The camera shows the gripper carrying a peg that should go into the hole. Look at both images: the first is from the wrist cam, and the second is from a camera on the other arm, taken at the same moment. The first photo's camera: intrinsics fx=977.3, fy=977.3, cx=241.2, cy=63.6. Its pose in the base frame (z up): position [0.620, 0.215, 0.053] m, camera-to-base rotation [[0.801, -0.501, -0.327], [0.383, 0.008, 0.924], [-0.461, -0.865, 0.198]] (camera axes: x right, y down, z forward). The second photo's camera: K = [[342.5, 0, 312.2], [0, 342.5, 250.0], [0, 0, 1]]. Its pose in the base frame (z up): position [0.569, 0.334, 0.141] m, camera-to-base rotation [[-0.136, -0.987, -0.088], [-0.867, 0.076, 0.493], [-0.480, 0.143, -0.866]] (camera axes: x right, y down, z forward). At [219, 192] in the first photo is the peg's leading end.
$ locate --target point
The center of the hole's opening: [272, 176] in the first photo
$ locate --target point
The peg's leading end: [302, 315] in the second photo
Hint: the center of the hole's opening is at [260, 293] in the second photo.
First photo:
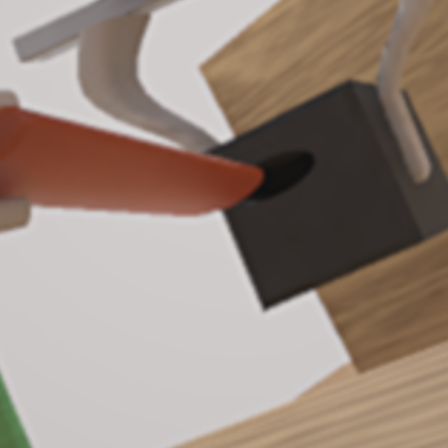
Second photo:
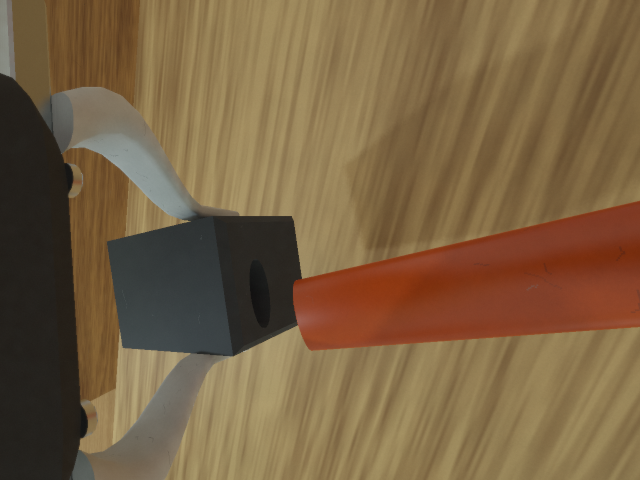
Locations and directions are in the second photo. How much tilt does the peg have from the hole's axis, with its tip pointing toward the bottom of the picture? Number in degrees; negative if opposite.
6
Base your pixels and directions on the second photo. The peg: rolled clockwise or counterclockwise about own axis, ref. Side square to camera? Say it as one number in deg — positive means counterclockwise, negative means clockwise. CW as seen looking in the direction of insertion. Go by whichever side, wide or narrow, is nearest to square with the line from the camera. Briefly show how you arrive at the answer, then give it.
Across its tip, its midline runs from [294, 284] to [309, 346]
Square to the camera, that would run from [297, 284] to [306, 347]
So it's rolled about 8° counterclockwise
So: 8
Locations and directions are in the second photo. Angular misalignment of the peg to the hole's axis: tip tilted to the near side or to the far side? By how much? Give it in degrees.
Far side, 4°
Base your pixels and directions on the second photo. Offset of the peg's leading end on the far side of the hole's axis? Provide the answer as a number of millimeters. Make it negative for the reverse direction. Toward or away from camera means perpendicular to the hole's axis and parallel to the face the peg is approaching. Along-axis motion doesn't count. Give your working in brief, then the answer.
The second photo: tip at [302, 315], hole at [260, 293]
The first photo: tip at [219, 192], hole at [272, 176]
Let g be the gap along the axis, d the offset away from the second photo's camera, and s the offset downward in the second photo
s ≈ 6.0 mm
In the second photo it looks 10.2 mm out along the axis: 0.75 g + 0.66 d - 0.03 s = 10.2
In the first photo it looks 1.7 mm across the axis (down is positive): 0.99 d + 0.11 s = 1.7
Solving: g = 12.9 mm, d = 1.1 mm
So: 1.1
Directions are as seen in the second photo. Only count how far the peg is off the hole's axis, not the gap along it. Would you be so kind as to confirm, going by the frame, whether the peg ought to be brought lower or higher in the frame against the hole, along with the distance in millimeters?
Higher, 6.0 mm
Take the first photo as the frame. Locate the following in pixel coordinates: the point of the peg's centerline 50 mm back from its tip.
[106, 175]
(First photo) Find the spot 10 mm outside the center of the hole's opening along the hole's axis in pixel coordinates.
[253, 179]
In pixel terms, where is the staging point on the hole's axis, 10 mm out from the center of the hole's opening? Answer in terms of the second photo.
[289, 291]
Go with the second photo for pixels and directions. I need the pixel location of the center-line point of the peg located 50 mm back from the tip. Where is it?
[532, 280]
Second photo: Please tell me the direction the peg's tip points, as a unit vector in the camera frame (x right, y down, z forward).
[-0.79, 0.23, 0.58]
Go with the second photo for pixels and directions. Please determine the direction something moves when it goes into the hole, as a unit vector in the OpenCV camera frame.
[-0.84, 0.11, 0.53]
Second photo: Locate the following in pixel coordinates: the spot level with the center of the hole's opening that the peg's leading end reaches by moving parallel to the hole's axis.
[262, 315]
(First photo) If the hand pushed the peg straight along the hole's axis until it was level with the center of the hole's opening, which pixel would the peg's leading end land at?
[245, 188]
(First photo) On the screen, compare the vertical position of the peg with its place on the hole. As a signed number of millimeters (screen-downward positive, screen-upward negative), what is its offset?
+1.6 mm
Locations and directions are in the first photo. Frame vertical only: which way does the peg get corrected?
Toward the top
